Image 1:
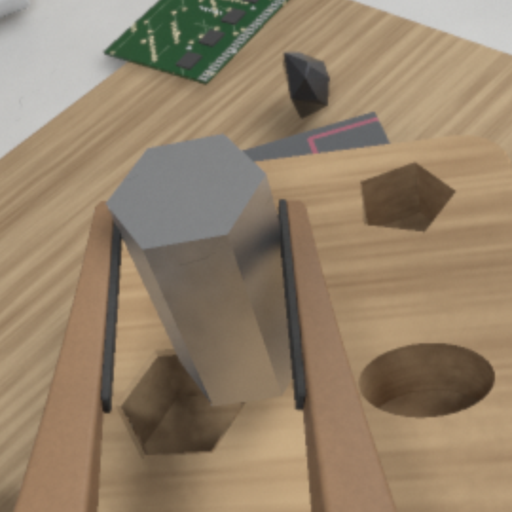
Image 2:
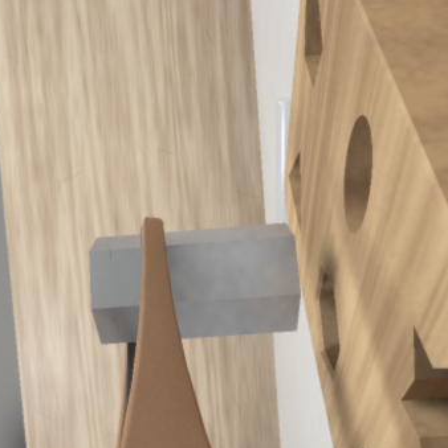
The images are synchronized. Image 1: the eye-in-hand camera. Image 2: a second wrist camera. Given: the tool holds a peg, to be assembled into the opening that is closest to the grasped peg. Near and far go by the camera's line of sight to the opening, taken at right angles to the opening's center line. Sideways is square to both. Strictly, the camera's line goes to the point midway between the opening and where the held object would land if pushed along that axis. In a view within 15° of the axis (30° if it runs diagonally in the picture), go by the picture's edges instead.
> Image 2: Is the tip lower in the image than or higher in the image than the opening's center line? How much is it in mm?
higher, 12 mm

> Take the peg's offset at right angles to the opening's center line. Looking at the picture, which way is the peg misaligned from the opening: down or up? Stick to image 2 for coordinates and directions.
Up

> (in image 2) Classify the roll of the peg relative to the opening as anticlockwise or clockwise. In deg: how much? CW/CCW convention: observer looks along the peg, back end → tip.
anticlockwise, 4 degrees

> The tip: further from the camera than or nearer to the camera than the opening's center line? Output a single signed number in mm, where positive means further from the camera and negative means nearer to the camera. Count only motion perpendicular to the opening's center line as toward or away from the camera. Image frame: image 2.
-10

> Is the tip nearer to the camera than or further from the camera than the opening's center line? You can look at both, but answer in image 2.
nearer
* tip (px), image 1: x=244, y=351
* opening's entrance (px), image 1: x=181, y=398
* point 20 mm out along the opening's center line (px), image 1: x=155, y=344
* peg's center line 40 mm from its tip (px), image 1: x=196, y=218
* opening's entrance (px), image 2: x=326, y=321
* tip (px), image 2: x=291, y=275
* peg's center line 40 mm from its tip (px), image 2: x=128, y=287
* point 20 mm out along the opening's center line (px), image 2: x=248, y=327
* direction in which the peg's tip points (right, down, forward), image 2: [1.00, -0.07, -0.06]
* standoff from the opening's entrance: 10 mm
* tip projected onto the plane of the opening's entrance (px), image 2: x=330, y=272
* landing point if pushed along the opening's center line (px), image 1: x=254, y=376
